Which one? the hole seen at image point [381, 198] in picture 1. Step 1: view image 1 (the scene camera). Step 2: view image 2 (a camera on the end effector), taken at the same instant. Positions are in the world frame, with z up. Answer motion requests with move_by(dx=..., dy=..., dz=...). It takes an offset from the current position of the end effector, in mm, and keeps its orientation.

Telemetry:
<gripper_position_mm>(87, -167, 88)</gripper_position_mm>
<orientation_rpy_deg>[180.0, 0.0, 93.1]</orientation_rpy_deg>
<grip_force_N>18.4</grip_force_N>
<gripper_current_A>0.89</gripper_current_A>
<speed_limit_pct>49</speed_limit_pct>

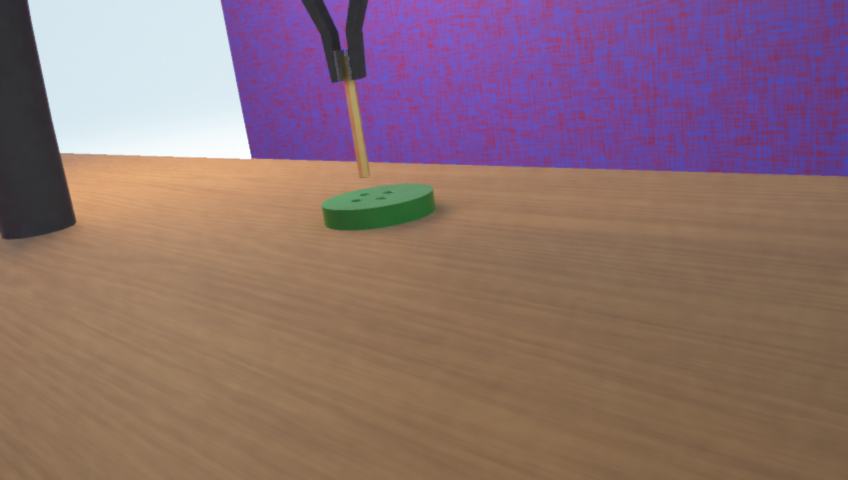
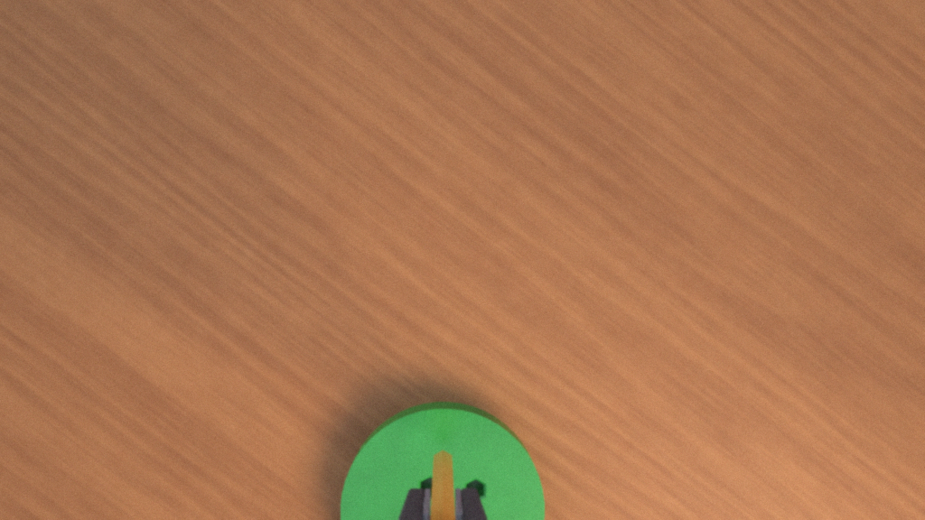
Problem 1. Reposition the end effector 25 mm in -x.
move_by(dx=-25, dy=0, dz=0)
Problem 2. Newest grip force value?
18.4 N
